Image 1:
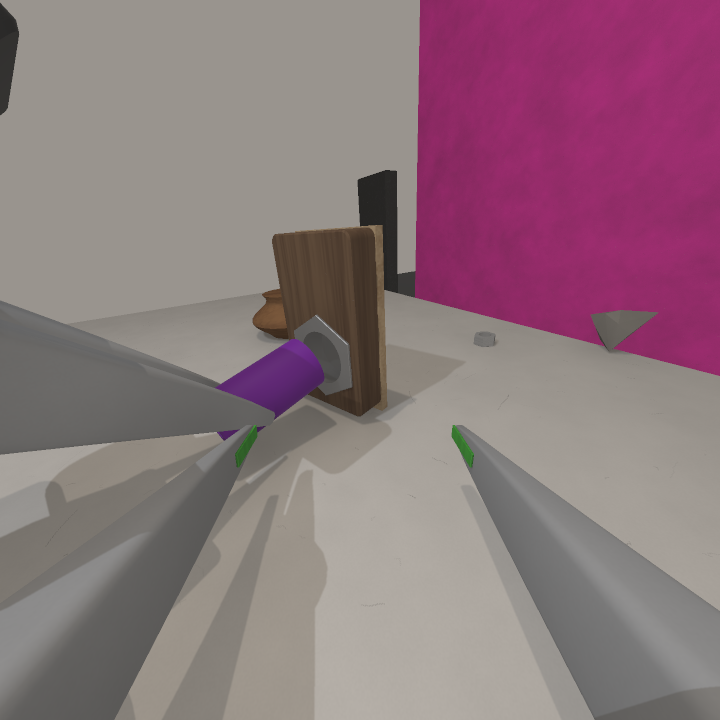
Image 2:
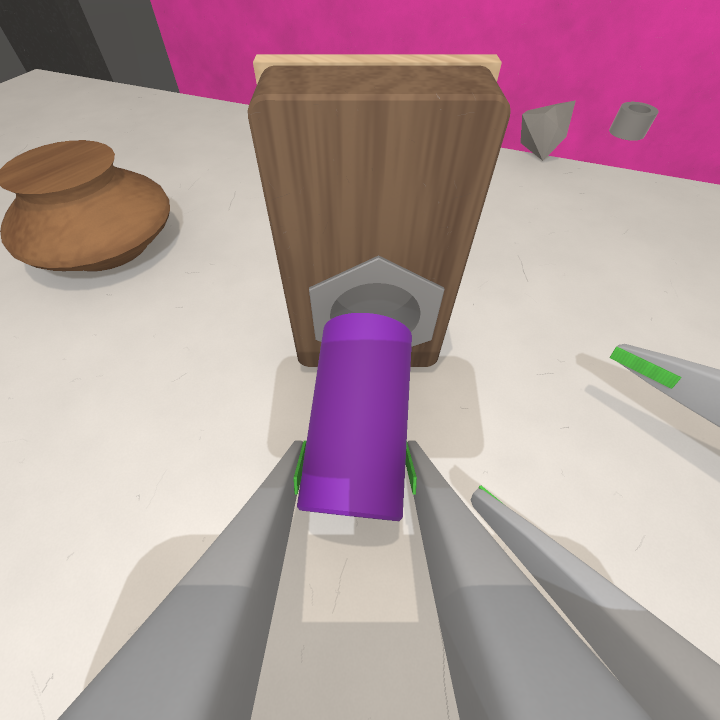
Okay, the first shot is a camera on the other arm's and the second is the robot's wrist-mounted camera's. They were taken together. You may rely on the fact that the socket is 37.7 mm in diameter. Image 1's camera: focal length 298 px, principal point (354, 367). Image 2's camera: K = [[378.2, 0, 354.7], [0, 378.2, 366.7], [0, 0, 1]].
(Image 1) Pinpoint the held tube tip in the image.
(306, 361)
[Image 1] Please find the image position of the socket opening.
(320, 358)
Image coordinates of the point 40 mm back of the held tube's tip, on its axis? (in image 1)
(255, 397)
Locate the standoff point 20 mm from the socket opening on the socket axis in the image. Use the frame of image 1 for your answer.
(298, 368)
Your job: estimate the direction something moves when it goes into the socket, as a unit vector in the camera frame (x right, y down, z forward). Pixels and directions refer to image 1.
[0.65, -0.37, 0.66]
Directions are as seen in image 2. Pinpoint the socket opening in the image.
(375, 317)
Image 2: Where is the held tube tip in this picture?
(367, 335)
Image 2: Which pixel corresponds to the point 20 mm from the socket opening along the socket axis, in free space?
(376, 355)
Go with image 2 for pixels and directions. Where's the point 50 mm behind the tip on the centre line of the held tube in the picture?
(354, 461)
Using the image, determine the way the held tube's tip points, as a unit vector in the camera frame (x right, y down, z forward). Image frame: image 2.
[0.10, -0.92, 0.37]
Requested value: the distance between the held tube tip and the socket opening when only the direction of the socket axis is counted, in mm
10.3 mm
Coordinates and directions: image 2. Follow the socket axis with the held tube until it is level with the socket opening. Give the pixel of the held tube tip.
(366, 316)
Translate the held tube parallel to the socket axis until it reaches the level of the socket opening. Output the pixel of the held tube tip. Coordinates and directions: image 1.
(317, 356)
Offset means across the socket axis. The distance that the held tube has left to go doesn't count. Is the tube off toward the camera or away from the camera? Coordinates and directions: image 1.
away from the camera
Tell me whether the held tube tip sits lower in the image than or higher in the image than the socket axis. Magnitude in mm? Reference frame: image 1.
Higher, 2.0 mm
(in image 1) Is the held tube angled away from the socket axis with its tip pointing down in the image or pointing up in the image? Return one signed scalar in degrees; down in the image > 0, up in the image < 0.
-9
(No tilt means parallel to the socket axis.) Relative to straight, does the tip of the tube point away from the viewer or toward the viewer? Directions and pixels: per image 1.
toward
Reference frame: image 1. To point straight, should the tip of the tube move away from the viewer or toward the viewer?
away
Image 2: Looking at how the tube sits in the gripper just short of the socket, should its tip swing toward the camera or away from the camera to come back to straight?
Its tip should swing 13° away from the camera.
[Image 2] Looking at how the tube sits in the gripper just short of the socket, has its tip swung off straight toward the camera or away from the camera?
Its tip has swung 13° toward the camera.
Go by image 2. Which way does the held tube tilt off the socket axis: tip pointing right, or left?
Right
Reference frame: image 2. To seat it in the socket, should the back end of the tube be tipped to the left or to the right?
right
